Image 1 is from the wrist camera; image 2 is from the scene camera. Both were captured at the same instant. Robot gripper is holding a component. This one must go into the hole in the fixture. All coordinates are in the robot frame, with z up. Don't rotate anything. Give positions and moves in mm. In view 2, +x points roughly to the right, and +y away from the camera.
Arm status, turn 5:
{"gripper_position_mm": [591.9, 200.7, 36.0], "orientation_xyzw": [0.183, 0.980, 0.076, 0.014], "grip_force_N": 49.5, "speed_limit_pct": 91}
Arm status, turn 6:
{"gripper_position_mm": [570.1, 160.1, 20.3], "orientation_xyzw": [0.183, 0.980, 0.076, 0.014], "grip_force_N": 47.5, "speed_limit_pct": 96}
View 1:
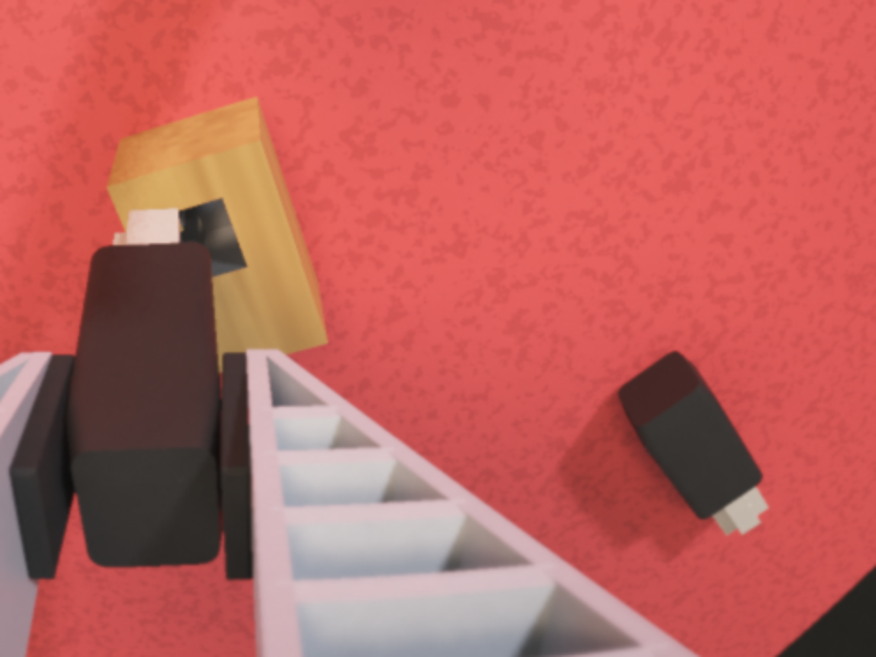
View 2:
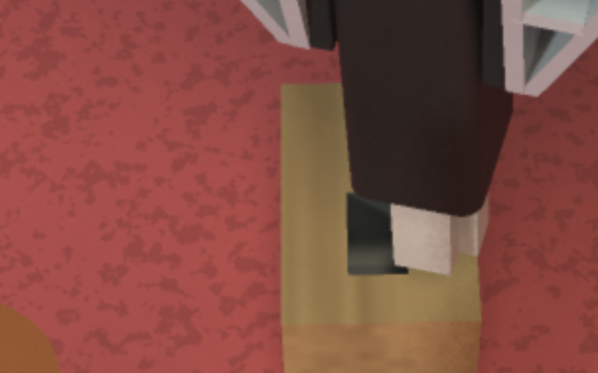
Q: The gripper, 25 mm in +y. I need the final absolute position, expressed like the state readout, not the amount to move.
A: [570.1, 185.1, 20.3]
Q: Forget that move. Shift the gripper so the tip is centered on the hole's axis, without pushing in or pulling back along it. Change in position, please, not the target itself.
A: [-6.2, 5.1, 0.0]
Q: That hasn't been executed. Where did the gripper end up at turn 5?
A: [591.9, 200.7, 36.0]
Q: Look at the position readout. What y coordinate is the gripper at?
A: 160.1
